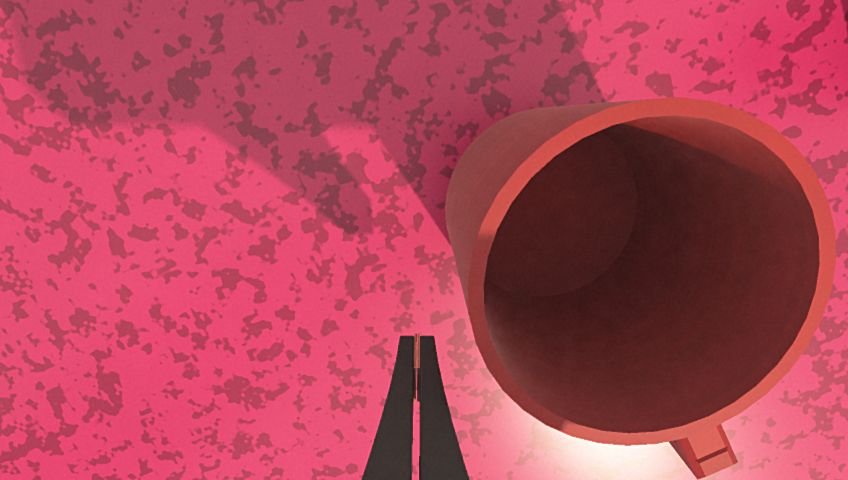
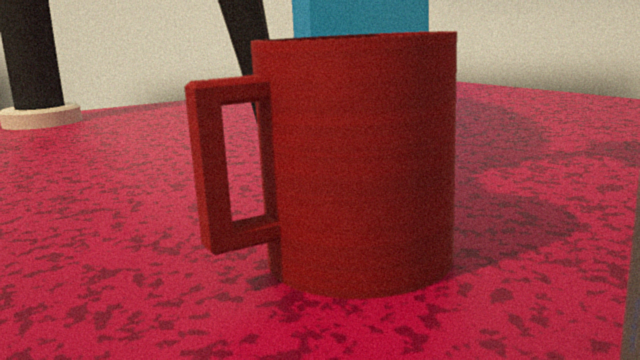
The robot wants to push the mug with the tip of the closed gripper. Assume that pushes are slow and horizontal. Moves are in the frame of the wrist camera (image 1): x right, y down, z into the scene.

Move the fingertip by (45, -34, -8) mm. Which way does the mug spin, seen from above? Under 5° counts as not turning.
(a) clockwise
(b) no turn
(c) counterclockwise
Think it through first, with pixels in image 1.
The push goes from (416, 349) to (559, 246).
In image 1, it goes mostly right.
The center of mass is at (581, 247). Projected to the push's height, it's at (590, 254).
The push's line passes above the center of mass.
Pushing right, above the center of mass, turns it clockwise.
Answer: a

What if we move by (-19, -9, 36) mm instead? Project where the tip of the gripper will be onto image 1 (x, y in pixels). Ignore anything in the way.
(370, 307)

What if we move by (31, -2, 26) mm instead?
(498, 329)

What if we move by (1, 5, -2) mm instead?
(419, 366)

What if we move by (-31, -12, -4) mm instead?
(320, 314)
